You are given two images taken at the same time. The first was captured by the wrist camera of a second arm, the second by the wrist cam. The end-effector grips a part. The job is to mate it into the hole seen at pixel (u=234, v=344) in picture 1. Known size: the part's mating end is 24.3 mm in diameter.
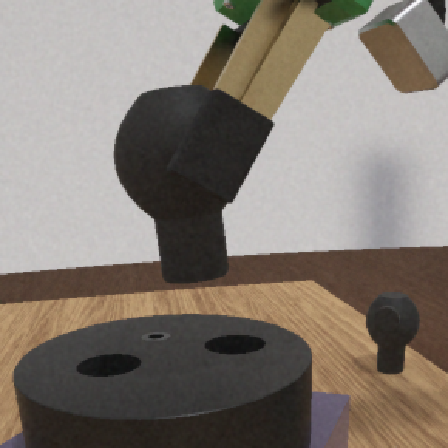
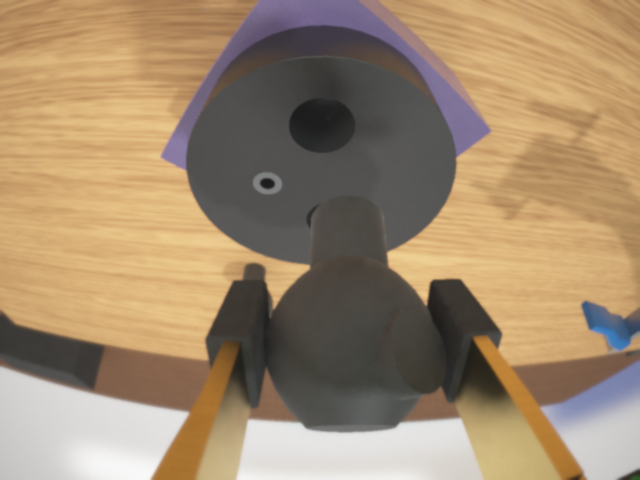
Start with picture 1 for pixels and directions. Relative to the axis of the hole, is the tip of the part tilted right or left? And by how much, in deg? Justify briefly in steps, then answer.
Tip at (196, 275)
50 mm back along its center line: (178, 138)
If it were straight, that would be at (189, 137)
The difference has a component of 11.1 px left
At about 2.85 px/mm, that's 11.1 / 2.85 = 3.9 mm
Its tail end leans asin(3.9 / 50) = 4° that way, so its tip points right
Answer: Right, 4°
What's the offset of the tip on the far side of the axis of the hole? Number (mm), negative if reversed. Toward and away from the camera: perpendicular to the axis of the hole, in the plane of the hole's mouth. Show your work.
Picture 1: tip at (196, 275), hole at (234, 344)
Picture 2: tip at (347, 218), hole at (322, 126)
Let g be the gap along the axis, d the offset away from picture 1's camera, and s the offset to the right in picture 1
s ≈ -13.6 mm
In picture 1 it looks 25.2 mm out along the axis: 0.95 g + 0.32 d + 0.01 s = 25.2
In picture 2 it looks 8.5 mm across the axis (right is positive): -0.96 d + 0.26 s = 8.5
Solving: g = 30.9 mm, d = -12.5 mm
Answer: -12.5
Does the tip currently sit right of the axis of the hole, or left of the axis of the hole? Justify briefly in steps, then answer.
Tip at (196, 275), hole at (234, 344)
Gap along the axis ≈ 30.8 mm
Pushed straight in, it lands at (200, 356)
Its miss has a component of 35.0 px left
Scale that way ≈ 2.58 px/mm
Offset = 35.0 / 2.58 = 13.6 mm
Answer: Left
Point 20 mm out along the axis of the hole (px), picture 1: (233, 295)
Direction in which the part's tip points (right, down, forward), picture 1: [0.12, 0.95, 0.29]
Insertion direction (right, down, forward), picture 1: [0.04, 0.96, 0.28]
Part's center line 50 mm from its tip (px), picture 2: (350, 366)
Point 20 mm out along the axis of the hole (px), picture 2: (322, 159)
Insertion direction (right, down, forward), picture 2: [0.00, -0.77, 0.64]
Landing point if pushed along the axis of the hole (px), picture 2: (343, 161)
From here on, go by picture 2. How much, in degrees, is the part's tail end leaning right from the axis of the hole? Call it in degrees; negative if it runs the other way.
-1
